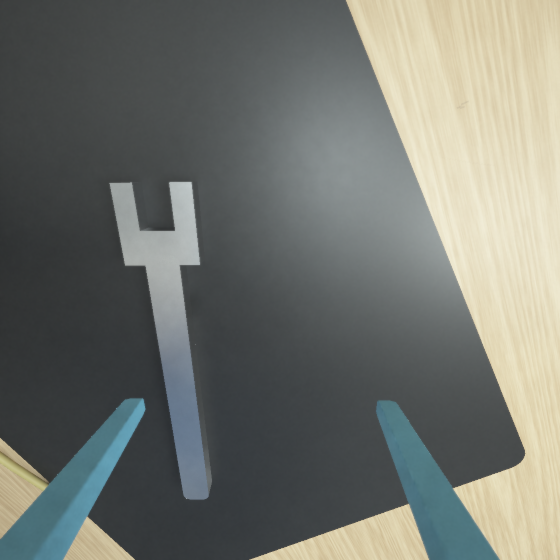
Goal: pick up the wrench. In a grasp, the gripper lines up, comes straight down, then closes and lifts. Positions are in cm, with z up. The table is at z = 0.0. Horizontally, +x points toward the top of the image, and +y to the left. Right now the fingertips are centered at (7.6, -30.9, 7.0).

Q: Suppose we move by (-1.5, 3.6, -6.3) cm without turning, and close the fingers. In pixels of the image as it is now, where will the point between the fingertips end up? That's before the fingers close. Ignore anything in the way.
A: (210, 352)

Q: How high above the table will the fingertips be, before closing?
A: 0.7 cm

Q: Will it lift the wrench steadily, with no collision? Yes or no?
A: Yes

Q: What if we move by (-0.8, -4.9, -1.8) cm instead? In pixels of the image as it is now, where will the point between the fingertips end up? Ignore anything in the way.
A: (364, 392)

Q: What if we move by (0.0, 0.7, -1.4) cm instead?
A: (246, 383)
